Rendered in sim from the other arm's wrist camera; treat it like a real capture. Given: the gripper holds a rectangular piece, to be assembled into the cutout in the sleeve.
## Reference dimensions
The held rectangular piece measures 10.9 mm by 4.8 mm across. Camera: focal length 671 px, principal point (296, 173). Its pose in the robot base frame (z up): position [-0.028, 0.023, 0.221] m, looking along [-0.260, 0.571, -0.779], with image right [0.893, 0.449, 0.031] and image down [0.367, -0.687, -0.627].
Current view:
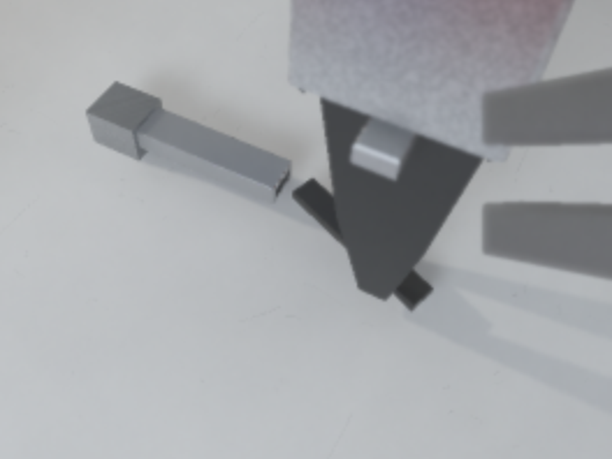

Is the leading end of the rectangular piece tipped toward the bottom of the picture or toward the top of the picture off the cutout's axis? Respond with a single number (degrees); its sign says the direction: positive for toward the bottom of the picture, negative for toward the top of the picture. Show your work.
Leading end at (302, 187)
50 mm back along its center line: (395, 274)
If it were straight, that would be at (422, 237)
The difference has a component of 44.1 px toward the bottom of the picture
At about 2.71 px/mm, that's 44.1 / 2.71 = 16.3 mm
Its rear end leans asin(16.3 / 50) = 19° that way, so its leading end points toward the top of the picture
Final answer: -19
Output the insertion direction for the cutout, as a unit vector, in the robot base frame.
[-1.00, 0.00, 0.00]
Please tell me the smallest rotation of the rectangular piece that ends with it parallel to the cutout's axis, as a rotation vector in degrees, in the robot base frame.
[0, -3, 21]
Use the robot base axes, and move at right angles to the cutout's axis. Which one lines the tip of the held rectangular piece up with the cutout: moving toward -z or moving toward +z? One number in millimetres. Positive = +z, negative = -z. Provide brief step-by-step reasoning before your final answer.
Move toward the bottom of the picture ≈ 1.4 mm, along [0.00, -0.82, -0.58]
Move further from the camera ≈ -0.3 mm, along [0.00, 0.58, -0.82]
z: 1.4 × -0.58 + -0.3 × -0.82 = -0.6 mm
Final answer: -0.6
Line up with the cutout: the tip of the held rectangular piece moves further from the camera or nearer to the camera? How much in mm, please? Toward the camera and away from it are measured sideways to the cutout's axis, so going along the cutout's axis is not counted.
Can't tell exactly from this view: probably between 8.0 mm nearer and 6.0 mm further. A closer look or another angle would help.
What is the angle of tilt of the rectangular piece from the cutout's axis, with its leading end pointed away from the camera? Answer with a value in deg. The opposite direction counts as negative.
10
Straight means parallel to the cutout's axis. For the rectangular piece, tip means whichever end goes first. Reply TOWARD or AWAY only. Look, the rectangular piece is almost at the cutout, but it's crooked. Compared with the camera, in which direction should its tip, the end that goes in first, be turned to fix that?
TOWARD
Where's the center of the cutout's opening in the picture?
(283, 183)
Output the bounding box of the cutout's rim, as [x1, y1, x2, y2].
[276, 168, 289, 197]
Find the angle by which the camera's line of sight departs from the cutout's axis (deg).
74
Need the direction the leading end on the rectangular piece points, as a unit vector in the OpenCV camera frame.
[-0.67, -0.62, 0.41]
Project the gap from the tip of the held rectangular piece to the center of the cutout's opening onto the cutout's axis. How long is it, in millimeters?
8.0 mm
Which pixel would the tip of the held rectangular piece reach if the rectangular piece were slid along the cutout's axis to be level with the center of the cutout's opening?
(284, 179)
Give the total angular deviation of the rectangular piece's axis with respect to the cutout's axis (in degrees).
21
